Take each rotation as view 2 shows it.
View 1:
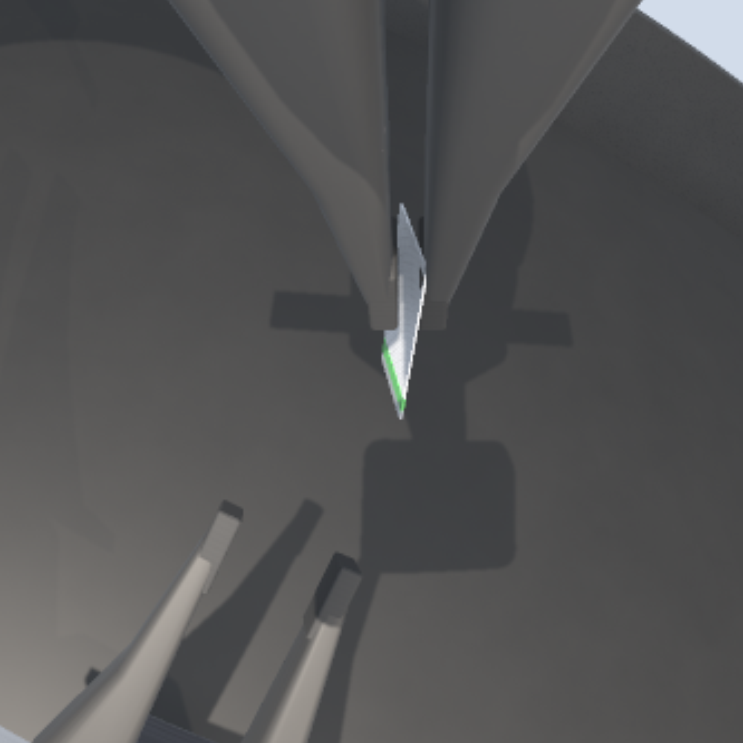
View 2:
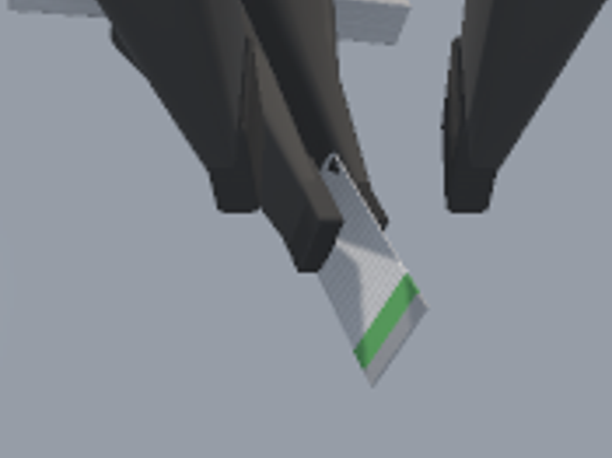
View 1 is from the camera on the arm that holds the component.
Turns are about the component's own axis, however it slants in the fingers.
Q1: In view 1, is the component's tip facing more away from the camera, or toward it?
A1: Away

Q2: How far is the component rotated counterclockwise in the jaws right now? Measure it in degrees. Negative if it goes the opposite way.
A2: -15
